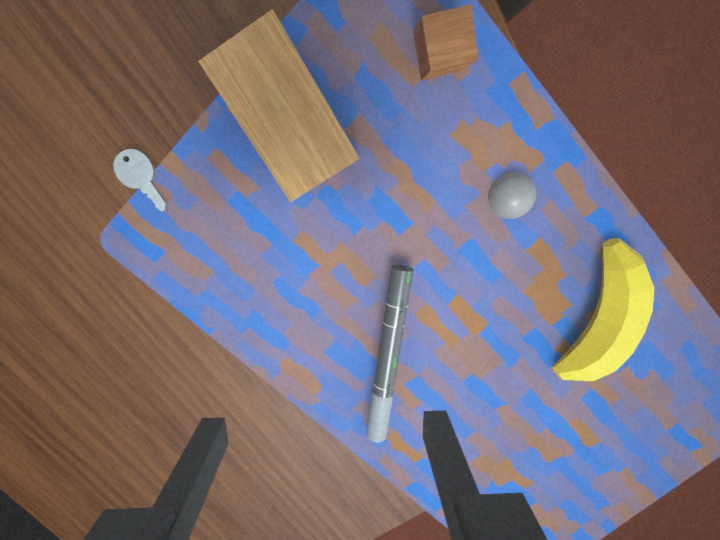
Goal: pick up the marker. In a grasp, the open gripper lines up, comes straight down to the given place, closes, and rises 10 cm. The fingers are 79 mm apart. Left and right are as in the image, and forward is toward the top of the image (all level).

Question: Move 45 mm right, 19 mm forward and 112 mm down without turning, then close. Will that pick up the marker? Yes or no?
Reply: No

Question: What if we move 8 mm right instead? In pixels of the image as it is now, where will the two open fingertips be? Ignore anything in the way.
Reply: (248, 430) and (443, 423)

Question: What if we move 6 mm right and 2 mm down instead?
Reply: (243, 425) and (435, 419)

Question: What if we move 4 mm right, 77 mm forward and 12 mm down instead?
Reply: (226, 235) and (435, 231)

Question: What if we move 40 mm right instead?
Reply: (326, 427) and (518, 420)

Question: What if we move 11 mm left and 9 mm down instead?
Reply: (207, 415) and (392, 409)

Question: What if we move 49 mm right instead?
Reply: (348, 426) and (540, 420)
